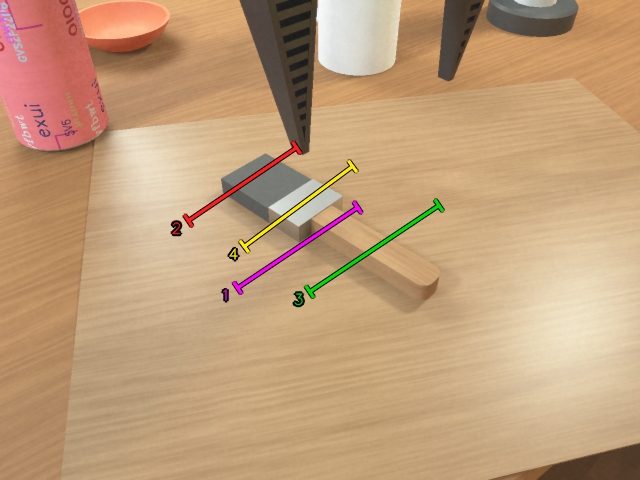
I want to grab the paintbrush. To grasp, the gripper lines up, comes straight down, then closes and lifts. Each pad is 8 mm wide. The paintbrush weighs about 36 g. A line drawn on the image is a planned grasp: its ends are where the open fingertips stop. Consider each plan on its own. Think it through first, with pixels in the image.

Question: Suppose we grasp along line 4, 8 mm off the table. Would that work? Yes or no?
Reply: Open fingertips: (244, 246) and (352, 166)
Way in: clear.
The fingers overlap it by 5 mm from their tips.
Width at the pads: 40 mm
Once gripped, the pads press on it head-on.
Weight: about 36 g
Center of mass: (315, 215), 12 mm horizontally from the middle of where it's gripped
The pads can hold that.
Answer: Yes

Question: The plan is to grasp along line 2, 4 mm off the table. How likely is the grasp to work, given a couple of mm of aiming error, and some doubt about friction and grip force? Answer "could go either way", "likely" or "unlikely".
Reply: Open fingertips: (188, 220) and (296, 147)
Way in: clear.
The fingers overlap it by 8 mm from their tips.
Width at the pads: 39 mm
Once gripped, the pads press on it head-on.
Weight: about 36 g
Center of mass: (315, 215), 60 mm horizontally from the middle of where it's gripped
The pads can hold that.
Answer: likely
